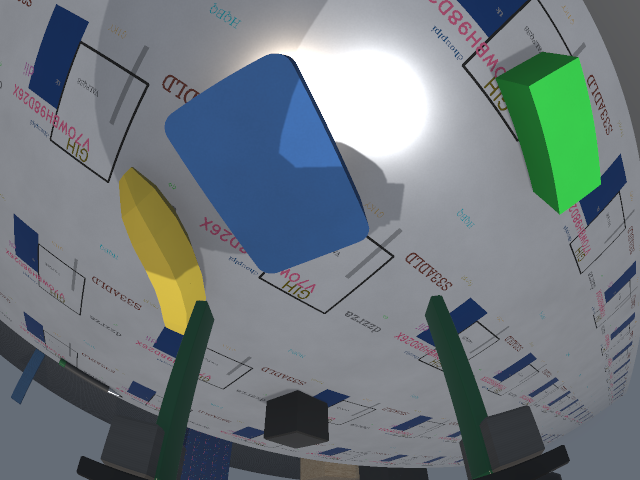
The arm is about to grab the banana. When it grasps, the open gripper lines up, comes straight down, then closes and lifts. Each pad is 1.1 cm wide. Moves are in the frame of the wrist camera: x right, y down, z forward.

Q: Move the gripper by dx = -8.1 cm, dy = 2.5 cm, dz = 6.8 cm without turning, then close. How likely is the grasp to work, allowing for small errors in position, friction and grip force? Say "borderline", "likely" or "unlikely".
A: borderline

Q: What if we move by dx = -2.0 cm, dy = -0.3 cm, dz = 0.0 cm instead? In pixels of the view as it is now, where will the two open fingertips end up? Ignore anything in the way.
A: [165, 299] and [375, 299]

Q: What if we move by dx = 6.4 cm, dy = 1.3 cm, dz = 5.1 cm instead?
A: [362, 311] and [491, 301]
